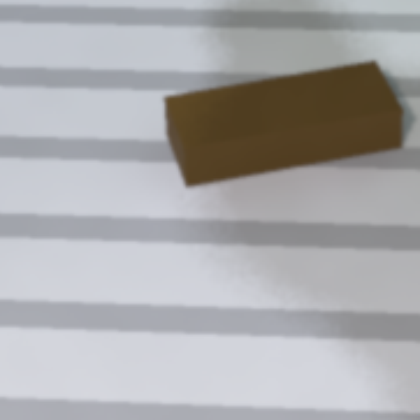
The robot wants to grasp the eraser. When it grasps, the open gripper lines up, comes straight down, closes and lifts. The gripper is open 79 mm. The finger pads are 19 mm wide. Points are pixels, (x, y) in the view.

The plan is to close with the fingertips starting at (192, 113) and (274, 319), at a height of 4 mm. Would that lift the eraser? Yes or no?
Yes
